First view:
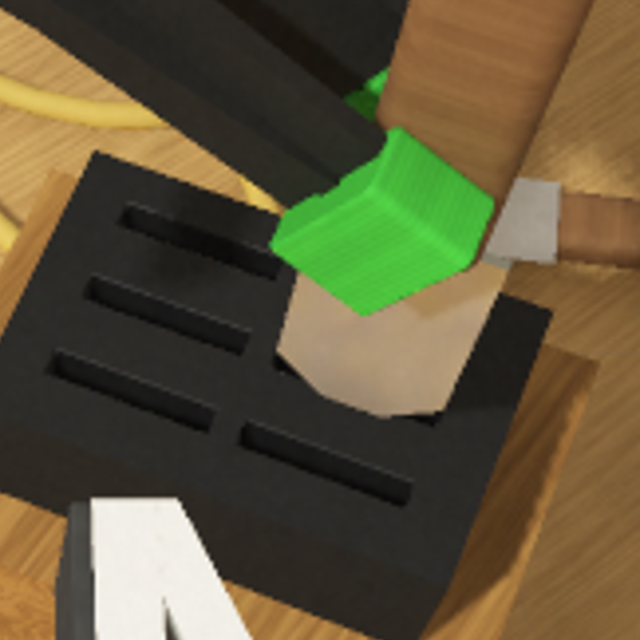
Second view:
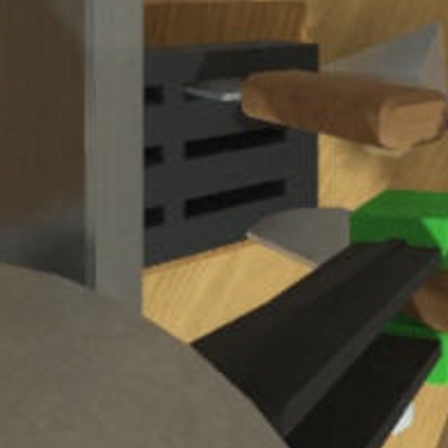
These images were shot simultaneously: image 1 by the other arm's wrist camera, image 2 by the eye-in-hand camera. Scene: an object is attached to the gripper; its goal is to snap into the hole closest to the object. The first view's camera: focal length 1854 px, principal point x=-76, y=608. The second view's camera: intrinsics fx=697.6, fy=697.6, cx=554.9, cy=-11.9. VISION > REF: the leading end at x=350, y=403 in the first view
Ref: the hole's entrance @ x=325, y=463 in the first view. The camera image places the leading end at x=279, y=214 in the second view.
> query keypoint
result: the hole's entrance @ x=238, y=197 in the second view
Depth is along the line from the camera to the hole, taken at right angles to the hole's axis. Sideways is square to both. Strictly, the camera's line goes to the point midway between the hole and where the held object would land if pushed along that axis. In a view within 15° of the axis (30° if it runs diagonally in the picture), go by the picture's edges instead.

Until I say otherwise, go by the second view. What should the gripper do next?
It's lined up and straight, so slide it straight in.
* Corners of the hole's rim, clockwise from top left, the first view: x=246, y=419, x=414, y=482, x=405, y=507, x=236, y=444
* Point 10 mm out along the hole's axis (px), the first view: x=335, y=433
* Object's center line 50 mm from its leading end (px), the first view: x=425, y=201
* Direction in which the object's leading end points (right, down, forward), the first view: [0.04, 0.37, 0.93]
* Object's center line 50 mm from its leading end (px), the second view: x=405, y=265
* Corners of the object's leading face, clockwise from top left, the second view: x=261, y=217, x=296, y=208, x=296, y=211, x=261, y=220
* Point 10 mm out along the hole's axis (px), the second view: x=256, y=204
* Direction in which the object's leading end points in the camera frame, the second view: [-0.77, 0.00, 0.64]
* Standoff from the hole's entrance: 20.5 mm
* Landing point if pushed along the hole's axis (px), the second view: x=240, y=198
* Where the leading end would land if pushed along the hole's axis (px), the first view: x=327, y=467
